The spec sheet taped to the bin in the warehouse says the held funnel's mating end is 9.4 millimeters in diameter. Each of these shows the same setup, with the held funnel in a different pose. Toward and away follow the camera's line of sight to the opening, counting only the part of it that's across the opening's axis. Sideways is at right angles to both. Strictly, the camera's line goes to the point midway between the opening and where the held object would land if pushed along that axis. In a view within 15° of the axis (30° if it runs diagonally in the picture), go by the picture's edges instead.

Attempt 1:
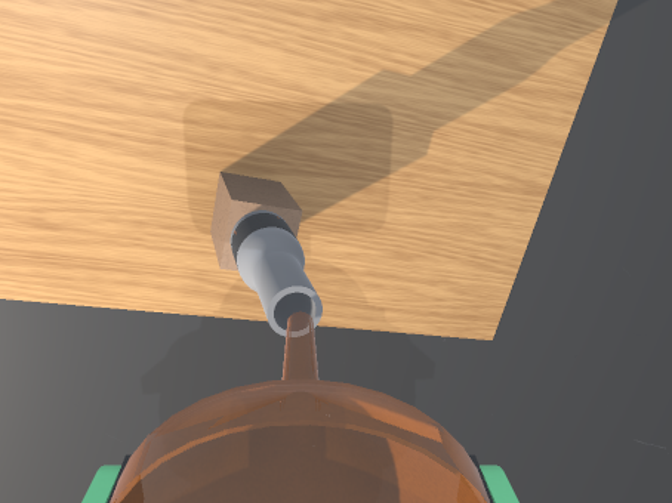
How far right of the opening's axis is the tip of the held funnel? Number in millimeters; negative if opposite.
0.0

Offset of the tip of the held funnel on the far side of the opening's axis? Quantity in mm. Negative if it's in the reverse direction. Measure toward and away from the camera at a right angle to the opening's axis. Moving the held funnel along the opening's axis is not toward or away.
2.1
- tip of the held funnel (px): (300, 323)

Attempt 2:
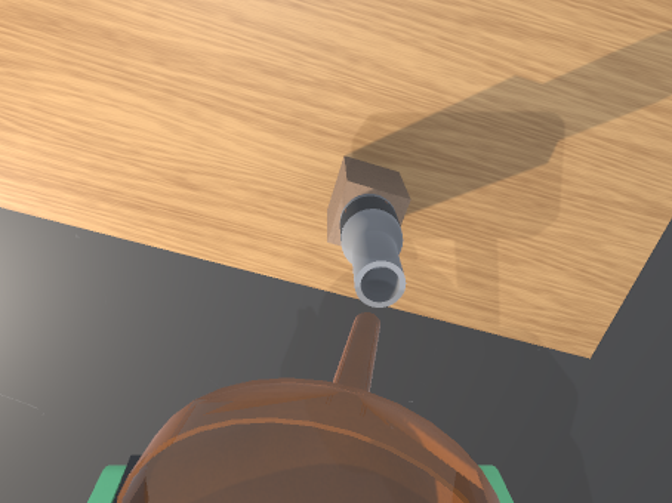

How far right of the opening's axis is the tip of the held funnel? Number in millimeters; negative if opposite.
-5.7
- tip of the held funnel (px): (367, 324)

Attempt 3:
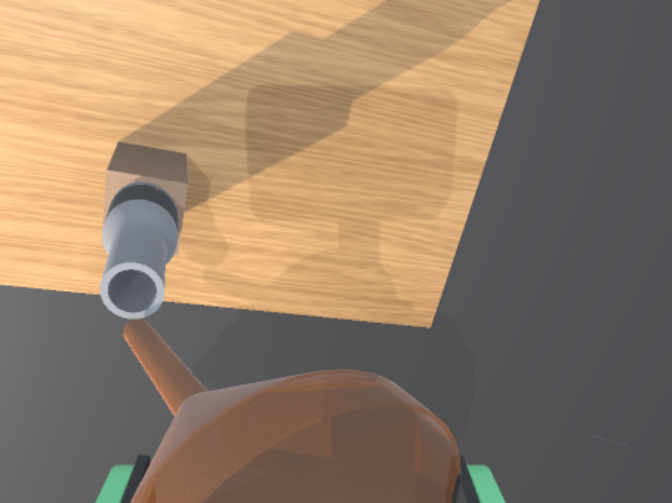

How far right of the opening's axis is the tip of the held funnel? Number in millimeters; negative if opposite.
2.5

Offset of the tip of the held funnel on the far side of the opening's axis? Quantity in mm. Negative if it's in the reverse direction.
10.9
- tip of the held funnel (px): (137, 331)

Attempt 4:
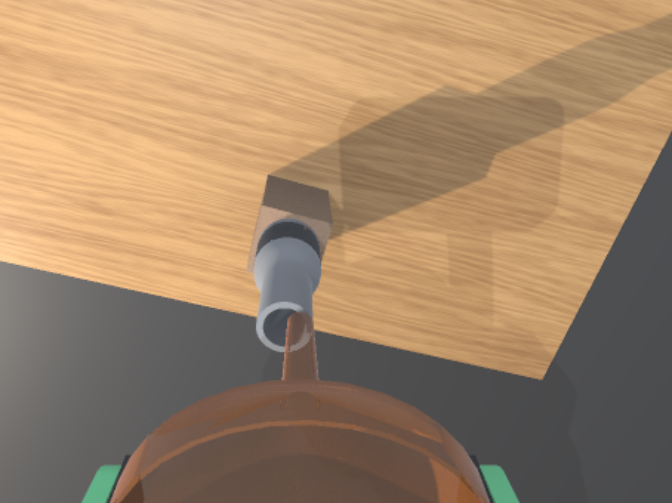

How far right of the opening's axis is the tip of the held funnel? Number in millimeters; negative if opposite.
4.5

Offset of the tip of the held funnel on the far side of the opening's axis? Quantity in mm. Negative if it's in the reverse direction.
-1.6
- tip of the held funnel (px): (300, 323)

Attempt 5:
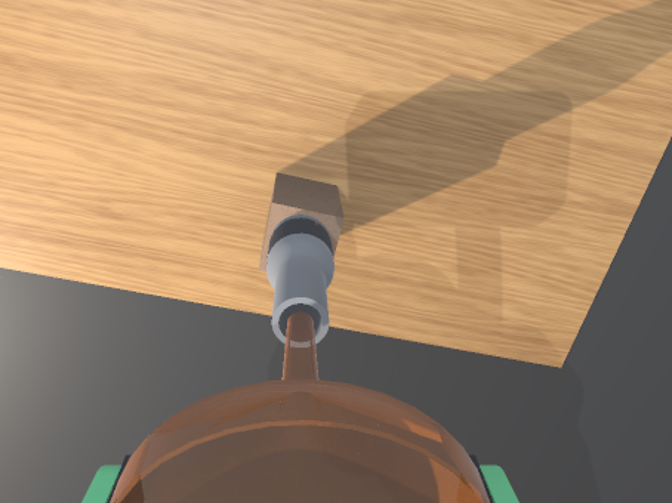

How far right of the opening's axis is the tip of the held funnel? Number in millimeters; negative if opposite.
0.0

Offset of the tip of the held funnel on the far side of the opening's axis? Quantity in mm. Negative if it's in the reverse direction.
0.0
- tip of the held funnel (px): (300, 323)

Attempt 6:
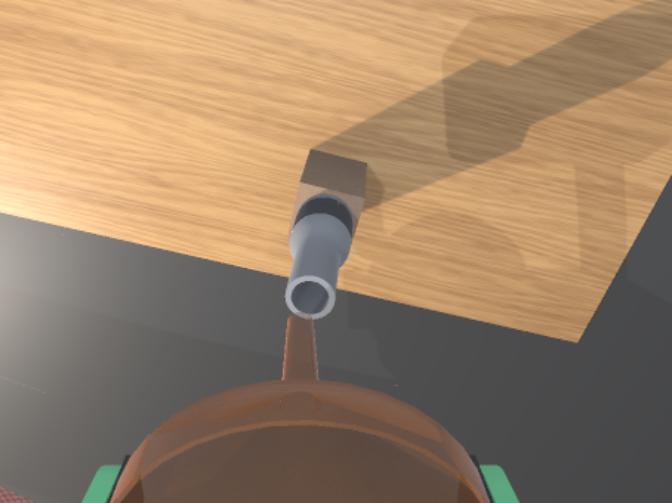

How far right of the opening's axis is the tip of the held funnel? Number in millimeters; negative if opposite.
-1.4

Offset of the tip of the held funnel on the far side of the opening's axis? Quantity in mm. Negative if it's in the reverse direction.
-6.5
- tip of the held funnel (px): (300, 323)

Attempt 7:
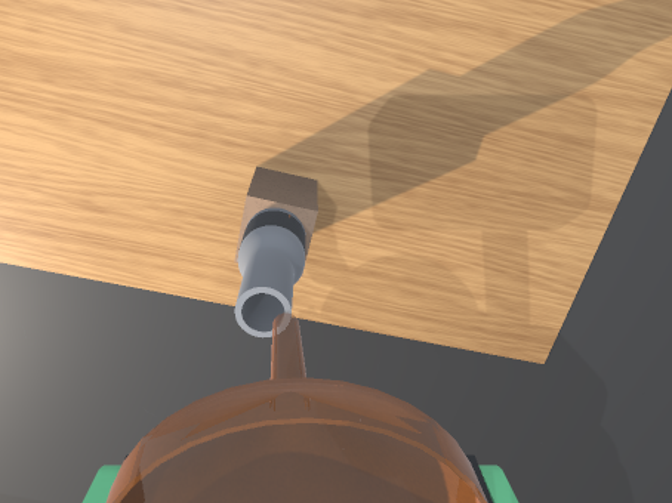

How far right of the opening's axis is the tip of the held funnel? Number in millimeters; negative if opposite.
7.0

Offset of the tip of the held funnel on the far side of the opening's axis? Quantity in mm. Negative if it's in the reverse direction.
1.3
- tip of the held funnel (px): (286, 324)

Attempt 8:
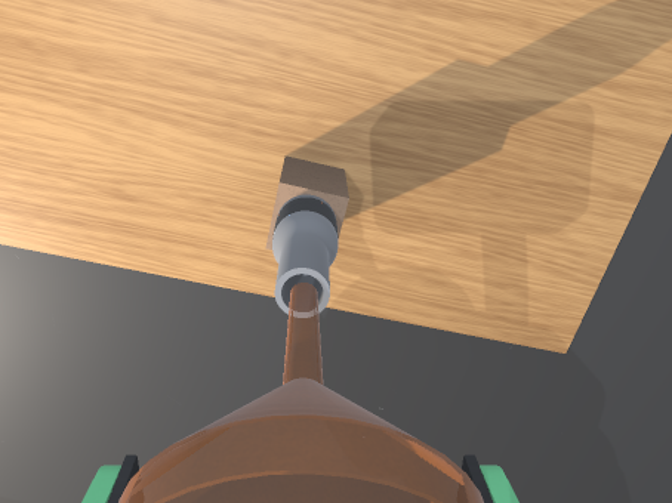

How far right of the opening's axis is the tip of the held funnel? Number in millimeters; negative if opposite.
0.5

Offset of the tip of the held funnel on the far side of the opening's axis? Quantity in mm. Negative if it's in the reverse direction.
-4.8
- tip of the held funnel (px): (303, 293)
